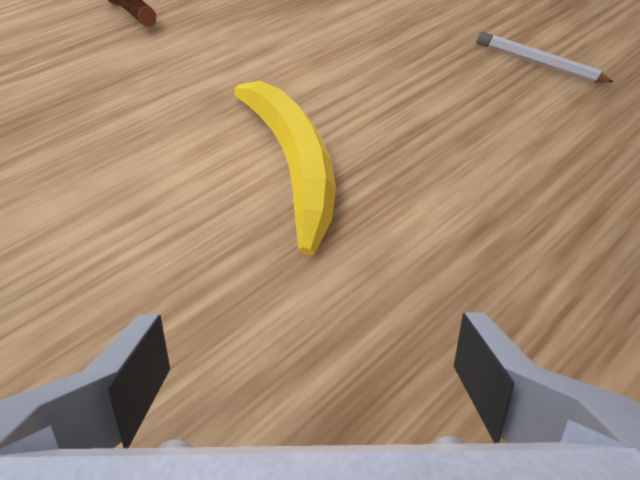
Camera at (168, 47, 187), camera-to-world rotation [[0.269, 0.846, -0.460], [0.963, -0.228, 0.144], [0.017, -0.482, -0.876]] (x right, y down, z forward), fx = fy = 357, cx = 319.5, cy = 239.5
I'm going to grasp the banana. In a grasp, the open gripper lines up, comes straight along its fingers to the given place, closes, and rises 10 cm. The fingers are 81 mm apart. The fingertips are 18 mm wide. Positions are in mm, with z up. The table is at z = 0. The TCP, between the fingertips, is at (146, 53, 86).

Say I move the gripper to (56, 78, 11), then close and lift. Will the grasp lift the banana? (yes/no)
yes

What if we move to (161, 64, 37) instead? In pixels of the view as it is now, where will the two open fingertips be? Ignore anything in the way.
(243, 402) and (454, 400)

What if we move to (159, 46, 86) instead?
(140, 399) and (454, 396)

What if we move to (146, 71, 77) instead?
(235, 334) and (498, 332)

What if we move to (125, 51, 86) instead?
(153, 276) and (420, 275)
